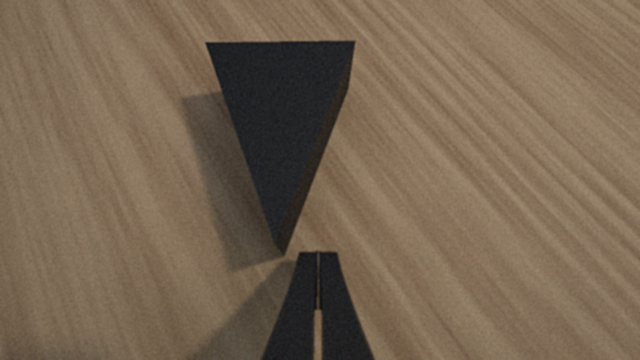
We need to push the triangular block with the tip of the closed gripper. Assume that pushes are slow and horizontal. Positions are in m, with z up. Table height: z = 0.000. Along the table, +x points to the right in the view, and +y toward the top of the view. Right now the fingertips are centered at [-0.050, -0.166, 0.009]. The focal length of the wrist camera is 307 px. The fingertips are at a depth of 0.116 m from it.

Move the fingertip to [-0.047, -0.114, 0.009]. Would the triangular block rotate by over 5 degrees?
No

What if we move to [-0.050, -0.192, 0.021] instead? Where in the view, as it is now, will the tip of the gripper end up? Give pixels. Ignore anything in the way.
[318, 336]

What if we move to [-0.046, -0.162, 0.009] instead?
[328, 246]

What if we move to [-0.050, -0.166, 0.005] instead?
[318, 257]
